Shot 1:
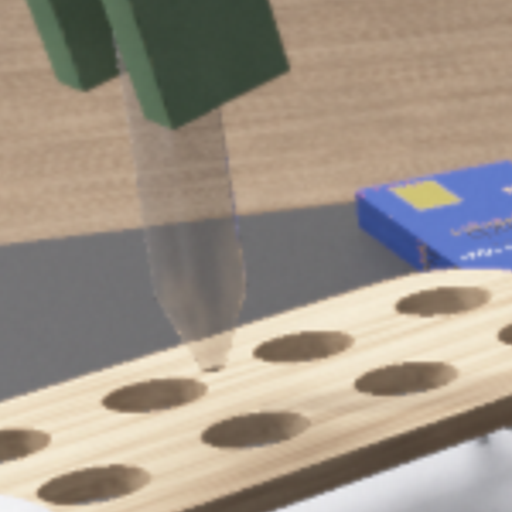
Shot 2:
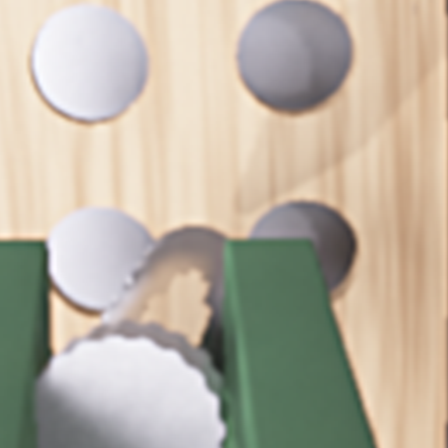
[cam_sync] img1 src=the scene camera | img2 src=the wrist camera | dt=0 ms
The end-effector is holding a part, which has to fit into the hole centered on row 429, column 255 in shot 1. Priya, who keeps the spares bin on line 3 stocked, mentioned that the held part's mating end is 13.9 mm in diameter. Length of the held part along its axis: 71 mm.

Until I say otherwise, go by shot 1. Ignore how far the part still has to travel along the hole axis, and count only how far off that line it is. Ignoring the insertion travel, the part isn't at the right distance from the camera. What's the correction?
Bring it closer to the camera.
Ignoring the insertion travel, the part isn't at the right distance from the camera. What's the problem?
It's too far from the camera.
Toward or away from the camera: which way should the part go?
Toward the camera
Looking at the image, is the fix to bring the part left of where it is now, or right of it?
The fix is to bring it right.
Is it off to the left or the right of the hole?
left
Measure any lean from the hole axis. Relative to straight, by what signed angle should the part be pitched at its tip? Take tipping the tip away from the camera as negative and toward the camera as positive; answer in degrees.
-6°
